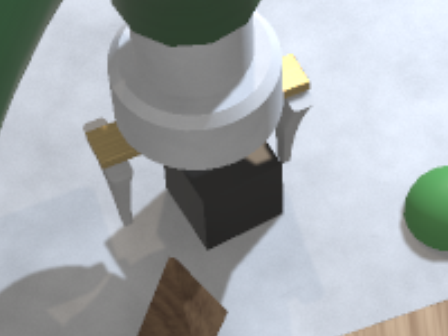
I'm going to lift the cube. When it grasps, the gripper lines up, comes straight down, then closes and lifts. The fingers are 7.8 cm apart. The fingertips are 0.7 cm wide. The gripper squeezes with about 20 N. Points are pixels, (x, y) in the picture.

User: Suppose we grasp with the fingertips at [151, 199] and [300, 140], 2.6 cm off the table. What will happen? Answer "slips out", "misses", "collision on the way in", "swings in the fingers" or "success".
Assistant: success
